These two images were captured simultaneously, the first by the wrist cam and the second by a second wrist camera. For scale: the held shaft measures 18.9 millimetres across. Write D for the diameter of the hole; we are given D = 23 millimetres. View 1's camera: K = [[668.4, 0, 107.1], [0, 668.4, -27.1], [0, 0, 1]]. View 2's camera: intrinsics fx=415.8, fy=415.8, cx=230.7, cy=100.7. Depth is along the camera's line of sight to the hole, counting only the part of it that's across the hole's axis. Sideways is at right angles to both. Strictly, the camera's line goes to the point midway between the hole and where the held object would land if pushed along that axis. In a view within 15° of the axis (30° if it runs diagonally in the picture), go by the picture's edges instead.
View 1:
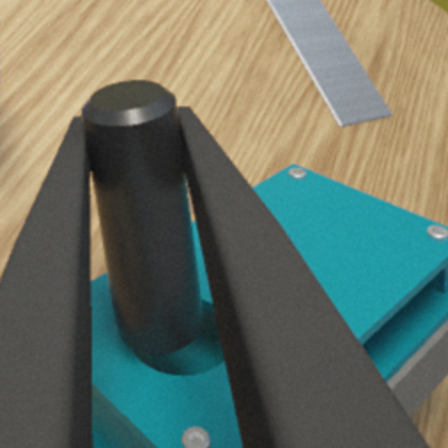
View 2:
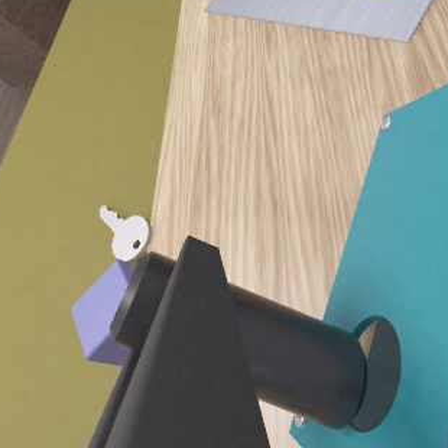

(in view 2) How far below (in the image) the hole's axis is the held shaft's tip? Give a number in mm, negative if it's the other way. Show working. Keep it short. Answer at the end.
Tip at (349, 381), hole at (367, 369)
Gap along the axis ≈ 2.1 mm
Pushed straight in, it lands at (357, 385)
Its miss has a component of 19.0 px down in the image
Scale that way ≈ 5.09 px/mm
Offset = 19.0 / 5.09 = 3.7 mm
Answer: 3.7

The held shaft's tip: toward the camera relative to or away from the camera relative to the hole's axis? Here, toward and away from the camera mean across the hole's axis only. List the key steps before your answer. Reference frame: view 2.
View 2: tip at (349, 381), hole at (367, 369)
View 1: tip at (160, 327), hole at (181, 332)
Let g be the gap along the axis, d the offset away from view 2's camera, and s the offset downward in view 2
s ≈ 3.7 mm
In view 2 it looks 3.0 mm out along the axis: 0.85 g + 0.53 d - 0.01 s = 3.0
In view 1 it looks -4.3 mm across the axis (right is positive): -0.7 d - 0.72 s = -4.3
Solving: g = 2.1 mm, d = 2.3 mm
Answer: Away

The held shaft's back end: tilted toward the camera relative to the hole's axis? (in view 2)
No

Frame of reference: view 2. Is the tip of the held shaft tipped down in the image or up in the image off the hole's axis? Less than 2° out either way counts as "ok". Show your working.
Tip at (349, 381)
50 mm back along its center line: (140, 296)
If it were straight, that would be at (146, 286)
The difference has a component of 12.3 px down in the image
At about 5.21 px/mm, that's 12.3 / 5.21 = 2.4 mm
Its back end leans asin(2.4 / 50) = 3° that way, so its tip points up in the image
Answer: Up

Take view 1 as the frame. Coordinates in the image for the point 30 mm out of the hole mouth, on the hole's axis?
(173, 207)

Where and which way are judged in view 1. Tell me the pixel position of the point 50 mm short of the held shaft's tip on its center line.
(129, 111)

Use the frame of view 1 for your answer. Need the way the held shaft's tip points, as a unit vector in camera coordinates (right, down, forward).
[0.14, 0.97, 0.21]

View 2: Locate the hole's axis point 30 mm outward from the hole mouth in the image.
(247, 312)

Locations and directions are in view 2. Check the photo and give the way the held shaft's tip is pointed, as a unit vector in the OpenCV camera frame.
[0.91, 0.40, 0.05]

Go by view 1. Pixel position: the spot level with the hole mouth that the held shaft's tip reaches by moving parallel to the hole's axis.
(161, 336)
